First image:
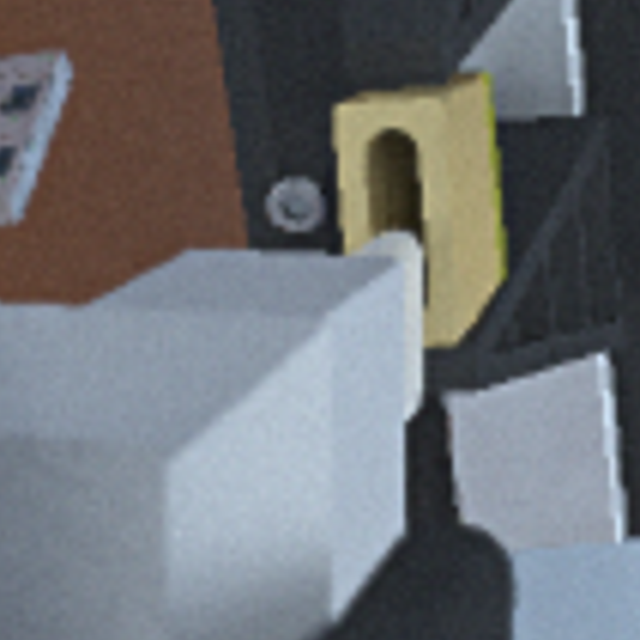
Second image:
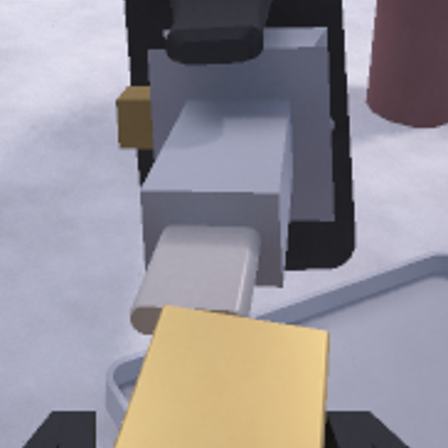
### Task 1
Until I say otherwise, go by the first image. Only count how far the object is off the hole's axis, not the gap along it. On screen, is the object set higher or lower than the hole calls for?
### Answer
lower
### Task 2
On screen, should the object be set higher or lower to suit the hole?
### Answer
higher
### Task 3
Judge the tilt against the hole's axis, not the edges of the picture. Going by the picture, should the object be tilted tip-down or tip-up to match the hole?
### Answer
tip-down
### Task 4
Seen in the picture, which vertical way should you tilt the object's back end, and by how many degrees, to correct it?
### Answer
Up, 3°
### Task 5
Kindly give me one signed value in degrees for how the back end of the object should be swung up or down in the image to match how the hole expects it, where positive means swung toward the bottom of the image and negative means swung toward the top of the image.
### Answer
-3°
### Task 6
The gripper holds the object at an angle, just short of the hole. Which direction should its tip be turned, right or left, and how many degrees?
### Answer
Left, 7 degrees
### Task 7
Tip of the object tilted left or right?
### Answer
Right
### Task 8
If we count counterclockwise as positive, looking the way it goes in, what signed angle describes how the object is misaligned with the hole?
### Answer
-5°
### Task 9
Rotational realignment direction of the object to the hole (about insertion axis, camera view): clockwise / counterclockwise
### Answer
counterclockwise
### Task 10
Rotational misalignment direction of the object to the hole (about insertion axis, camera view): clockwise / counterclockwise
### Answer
clockwise
